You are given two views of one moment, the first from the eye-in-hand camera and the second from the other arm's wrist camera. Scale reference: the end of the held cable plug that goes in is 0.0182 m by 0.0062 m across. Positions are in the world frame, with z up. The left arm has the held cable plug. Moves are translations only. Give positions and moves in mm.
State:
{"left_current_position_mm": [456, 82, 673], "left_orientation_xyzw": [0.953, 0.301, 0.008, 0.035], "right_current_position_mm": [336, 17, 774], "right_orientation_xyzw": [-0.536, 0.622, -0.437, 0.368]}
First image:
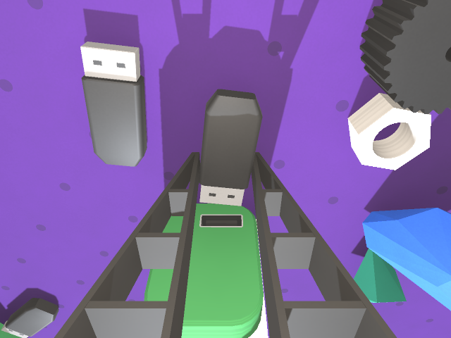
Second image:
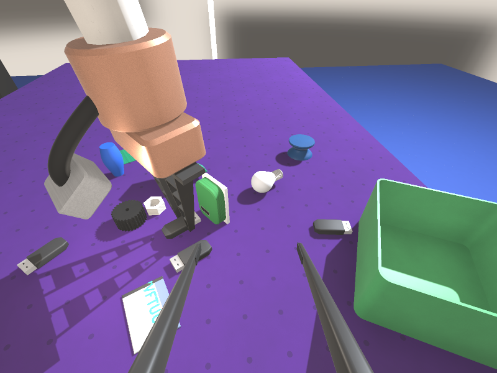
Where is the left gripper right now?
[456, 82, 673]
